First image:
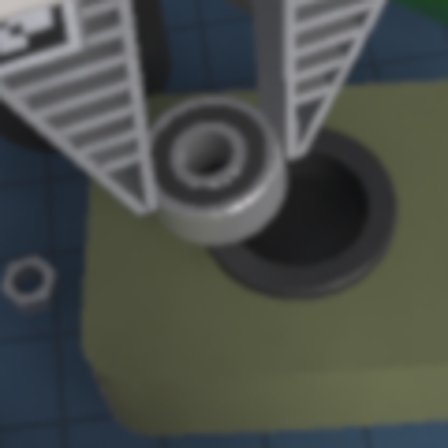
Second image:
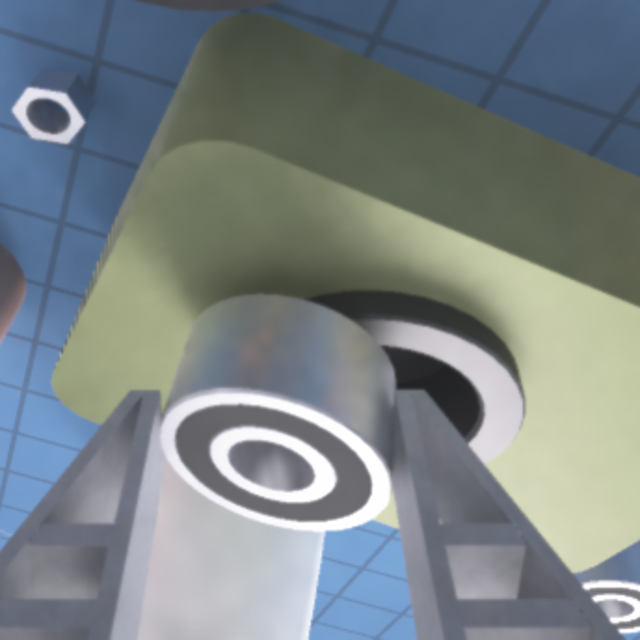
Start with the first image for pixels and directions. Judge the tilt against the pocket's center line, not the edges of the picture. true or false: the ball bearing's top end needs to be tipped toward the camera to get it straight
false
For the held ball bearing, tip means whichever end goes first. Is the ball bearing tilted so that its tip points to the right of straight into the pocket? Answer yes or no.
yes
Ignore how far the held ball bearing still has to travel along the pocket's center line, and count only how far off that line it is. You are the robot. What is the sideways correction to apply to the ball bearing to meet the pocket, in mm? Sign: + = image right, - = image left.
+13.6 mm
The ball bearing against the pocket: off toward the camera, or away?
away
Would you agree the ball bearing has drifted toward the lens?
No
